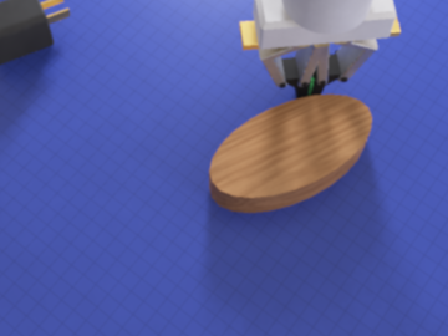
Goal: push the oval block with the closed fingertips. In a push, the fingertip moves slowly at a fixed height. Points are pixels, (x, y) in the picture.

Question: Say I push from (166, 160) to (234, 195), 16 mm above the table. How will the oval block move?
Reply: It slides, and turns counterclockwise by about 25° (seen from above).

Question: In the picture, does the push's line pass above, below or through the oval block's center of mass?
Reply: Below it
